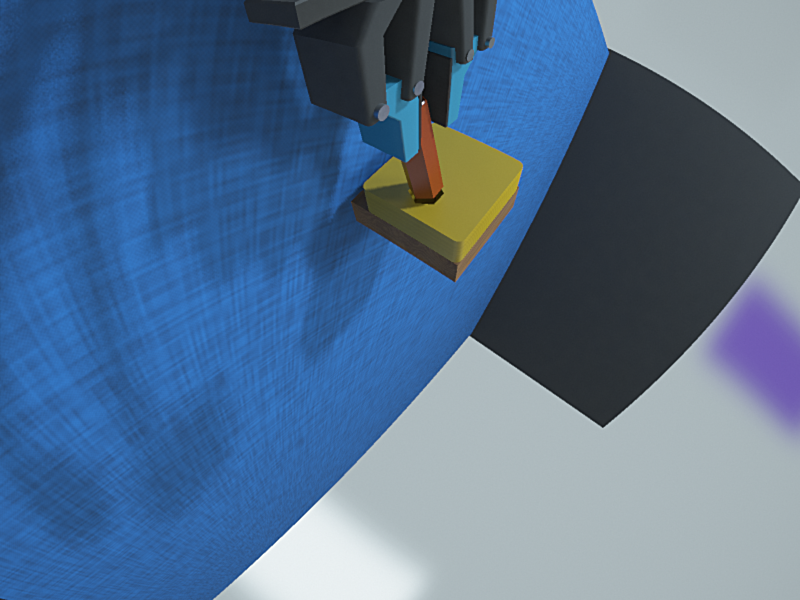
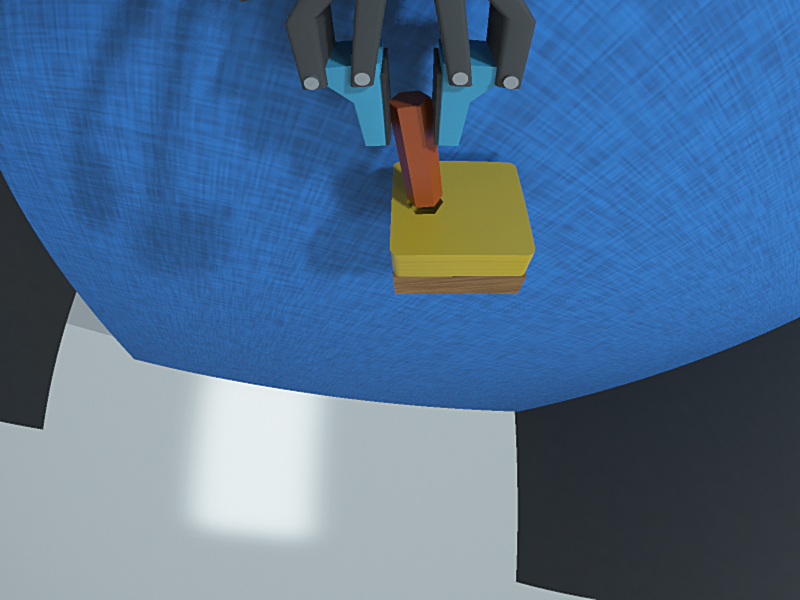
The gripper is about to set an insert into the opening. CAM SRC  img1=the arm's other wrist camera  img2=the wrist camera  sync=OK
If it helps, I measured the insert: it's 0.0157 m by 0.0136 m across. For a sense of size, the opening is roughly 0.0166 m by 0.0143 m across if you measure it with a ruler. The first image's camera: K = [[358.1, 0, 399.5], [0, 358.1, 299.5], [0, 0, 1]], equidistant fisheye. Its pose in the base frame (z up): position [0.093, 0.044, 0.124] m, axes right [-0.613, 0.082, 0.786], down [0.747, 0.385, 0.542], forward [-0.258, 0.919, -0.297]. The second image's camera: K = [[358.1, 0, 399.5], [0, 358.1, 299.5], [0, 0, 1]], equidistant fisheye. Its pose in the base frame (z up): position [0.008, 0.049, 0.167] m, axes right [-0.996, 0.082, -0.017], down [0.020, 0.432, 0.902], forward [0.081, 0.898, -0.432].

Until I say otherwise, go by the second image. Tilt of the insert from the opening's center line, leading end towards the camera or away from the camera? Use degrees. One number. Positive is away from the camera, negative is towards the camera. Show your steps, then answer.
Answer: Leading end at [424, 197]
30 mm back along its center line: [415, 140]
If it were straight, that would be at [424, 144]
The difference has a component of 4.9 px away from the camera
At about 1.63 px/mm, that's 4.9 / 1.63 = 3.0 mm
Its back end leans asin(3.0 / 30) = 6° that way, so its leading end points towards the camera
Answer: -6

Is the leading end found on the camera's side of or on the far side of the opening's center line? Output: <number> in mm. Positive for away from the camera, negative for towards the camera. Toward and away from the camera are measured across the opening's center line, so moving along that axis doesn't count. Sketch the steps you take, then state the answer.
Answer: The second image: leading end at [424, 197], opening at [424, 201]
The first image: leading end at [426, 187], opening at [426, 191]
Let g be the gap along the axis, d the offset away from the second image's camera, and s the offset to the right in the second image
s ≈ 0.0 mm
In the second image it looks 2.1 mm out along the axis: 0.66 g + 0.75 d = 2.1
In the first image it looks 0.1 mm across the axis (right is positive): -0.79 d + 0.61 s = 0.1
Solving: g = 3.3 mm, d = -0.1 mm
Answer: -0.1

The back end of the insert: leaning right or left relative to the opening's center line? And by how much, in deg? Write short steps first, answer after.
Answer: Leading end at [424, 197]
30 mm back along its center line: [415, 140]
If it were straight, that would be at [424, 144]
The difference has a component of 8.7 px left
At about 2.66 px/mm, that's 8.7 / 2.66 = 3.3 mm
Its back end leans asin(3.3 / 30) = 6° that way, so its leading end points right
Answer: left, 6°
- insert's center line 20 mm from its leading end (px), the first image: [418, 156]
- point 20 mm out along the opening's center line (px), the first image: [425, 160]
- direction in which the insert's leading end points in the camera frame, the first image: [0.21, 0.38, 0.90]
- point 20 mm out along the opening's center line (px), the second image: [424, 169]
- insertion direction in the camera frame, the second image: [0.06, 0.43, 0.90]
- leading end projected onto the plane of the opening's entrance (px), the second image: [424, 202]
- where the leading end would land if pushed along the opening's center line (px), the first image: [426, 192]

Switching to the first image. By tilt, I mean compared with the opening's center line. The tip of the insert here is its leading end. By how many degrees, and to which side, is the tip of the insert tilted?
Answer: 8° to the right

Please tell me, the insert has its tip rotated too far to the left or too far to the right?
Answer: Too far to the right.
